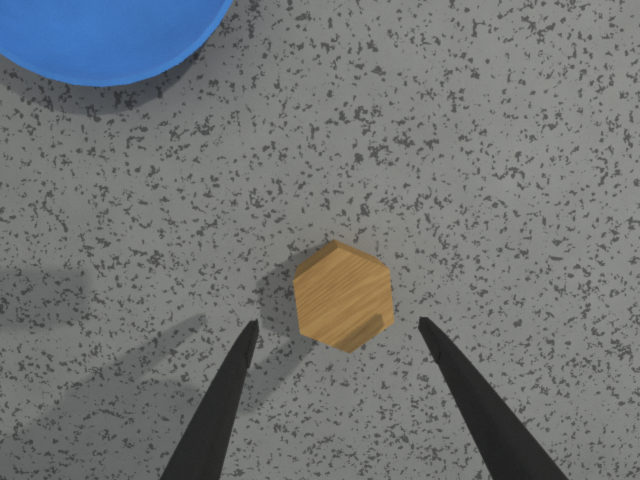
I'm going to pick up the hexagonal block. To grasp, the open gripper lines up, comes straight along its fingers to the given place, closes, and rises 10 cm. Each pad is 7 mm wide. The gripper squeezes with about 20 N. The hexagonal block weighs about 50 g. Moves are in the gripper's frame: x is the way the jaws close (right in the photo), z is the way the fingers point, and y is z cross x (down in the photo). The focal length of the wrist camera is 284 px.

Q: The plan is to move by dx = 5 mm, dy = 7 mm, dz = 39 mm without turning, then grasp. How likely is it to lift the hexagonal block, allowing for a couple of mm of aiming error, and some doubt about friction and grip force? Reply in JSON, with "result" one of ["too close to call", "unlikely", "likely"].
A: {"result": "likely"}

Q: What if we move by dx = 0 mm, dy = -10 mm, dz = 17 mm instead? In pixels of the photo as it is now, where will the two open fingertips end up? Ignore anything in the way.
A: (263, 287) and (409, 285)

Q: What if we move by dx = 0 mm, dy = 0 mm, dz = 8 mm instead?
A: (261, 314) and (413, 311)
